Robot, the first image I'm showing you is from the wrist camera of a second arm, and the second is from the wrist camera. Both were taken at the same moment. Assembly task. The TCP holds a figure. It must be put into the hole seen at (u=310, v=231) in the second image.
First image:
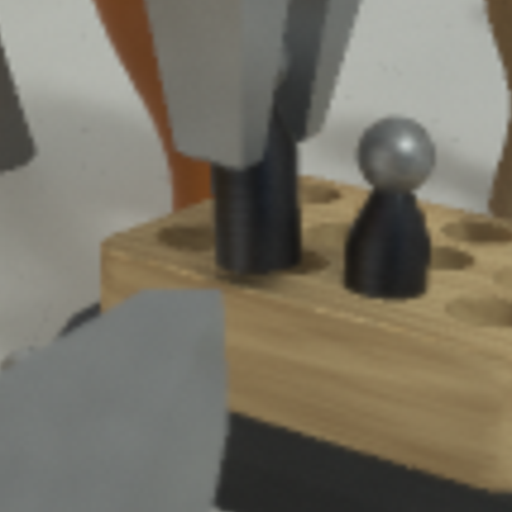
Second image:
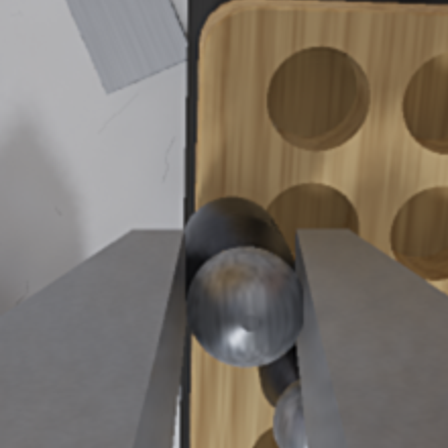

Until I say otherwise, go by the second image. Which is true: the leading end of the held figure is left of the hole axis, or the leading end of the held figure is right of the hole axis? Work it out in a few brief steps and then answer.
Leading end at (231, 245), hole at (310, 231)
Gap along the axis ≈ 3.4 mm
Pushed straight in, it lands at (230, 239)
Its miss has a component of 78.8 px left
Scale that way ≈ 5.82 px/mm
Offset = 78.8 / 5.82 = 13.5 mm
Answer: left
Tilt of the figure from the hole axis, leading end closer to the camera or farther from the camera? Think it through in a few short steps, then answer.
Leading end at (231, 245)
30 mm back along its center line: (241, 288)
If it were straight, that would be at (240, 312)
The difference has a component of 22.2 px closer to the camera
At about 6.83 px/mm, that's 22.2 / 6.83 = 3.3 mm
Its rear end leans asin(3.3 / 30) = 6° that way, so its leading end points farther from the camera
Answer: farther
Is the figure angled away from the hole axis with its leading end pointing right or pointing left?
left
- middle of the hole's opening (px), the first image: (287, 260)
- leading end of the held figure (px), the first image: (259, 263)
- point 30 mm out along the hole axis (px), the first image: (295, 117)
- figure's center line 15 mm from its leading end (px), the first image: (255, 188)
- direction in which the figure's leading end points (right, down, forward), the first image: [0.02, 0.95, 0.32]
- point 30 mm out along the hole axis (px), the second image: (336, 293)
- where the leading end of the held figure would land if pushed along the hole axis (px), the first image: (258, 279)
